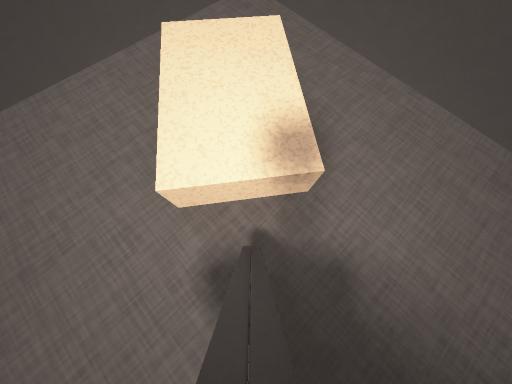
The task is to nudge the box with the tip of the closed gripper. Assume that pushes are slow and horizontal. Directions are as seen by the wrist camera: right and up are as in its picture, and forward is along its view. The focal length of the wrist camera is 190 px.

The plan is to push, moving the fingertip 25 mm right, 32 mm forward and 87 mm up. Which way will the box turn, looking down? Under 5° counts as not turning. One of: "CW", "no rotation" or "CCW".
CCW

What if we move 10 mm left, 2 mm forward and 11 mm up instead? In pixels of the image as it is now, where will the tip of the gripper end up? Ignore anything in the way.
(237, 233)

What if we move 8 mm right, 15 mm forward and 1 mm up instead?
(261, 243)

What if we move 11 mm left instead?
(236, 249)

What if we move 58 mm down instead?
(251, 327)
